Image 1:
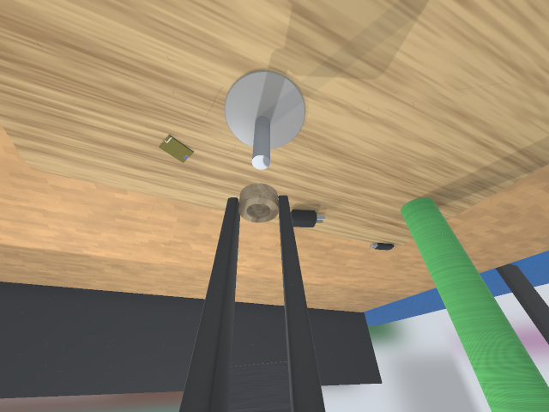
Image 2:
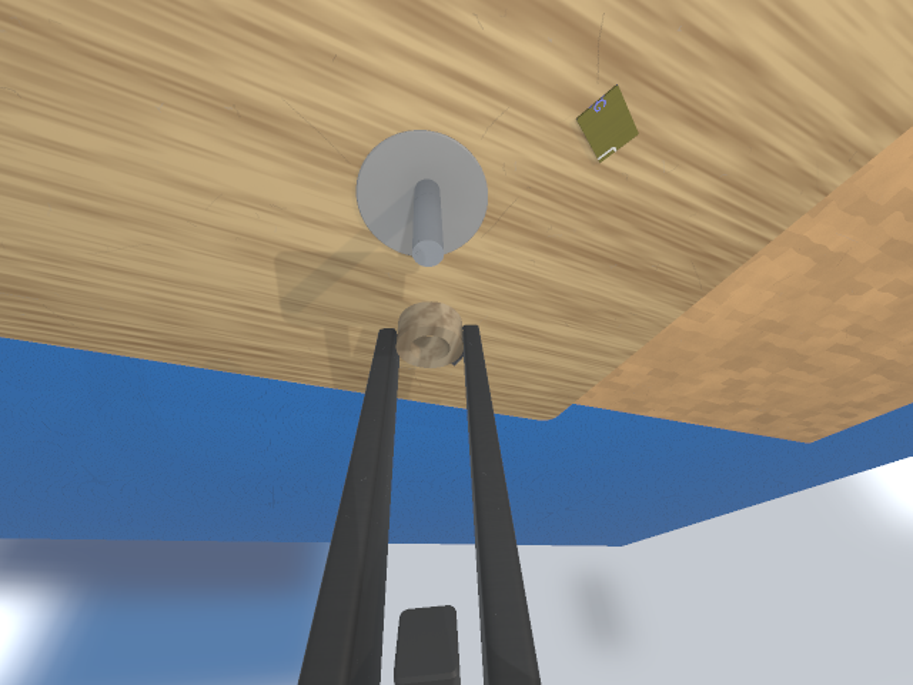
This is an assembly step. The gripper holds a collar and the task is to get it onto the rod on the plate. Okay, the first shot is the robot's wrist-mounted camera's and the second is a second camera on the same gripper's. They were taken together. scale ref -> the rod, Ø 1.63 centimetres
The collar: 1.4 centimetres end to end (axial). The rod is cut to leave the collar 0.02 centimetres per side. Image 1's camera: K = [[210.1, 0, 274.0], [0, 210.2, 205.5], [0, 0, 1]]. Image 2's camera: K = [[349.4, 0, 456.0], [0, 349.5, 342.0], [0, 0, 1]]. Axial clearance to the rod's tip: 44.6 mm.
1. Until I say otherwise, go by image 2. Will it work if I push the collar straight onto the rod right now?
No. Move the collar 0.5 mm left and 5.0 mm to the near side. Then slide it straight on.
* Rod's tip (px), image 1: [261, 162]
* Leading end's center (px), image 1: [258, 196]
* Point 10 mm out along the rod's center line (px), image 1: [260, 170]
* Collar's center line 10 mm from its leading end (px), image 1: [258, 206]
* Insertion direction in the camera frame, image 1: [-0.02, -0.78, 0.63]
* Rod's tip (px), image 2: [428, 254]
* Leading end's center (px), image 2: [430, 324]
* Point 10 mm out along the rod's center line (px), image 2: [428, 266]
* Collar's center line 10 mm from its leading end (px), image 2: [430, 341]
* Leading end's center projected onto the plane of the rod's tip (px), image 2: [429, 262]
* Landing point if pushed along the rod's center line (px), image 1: [260, 158]
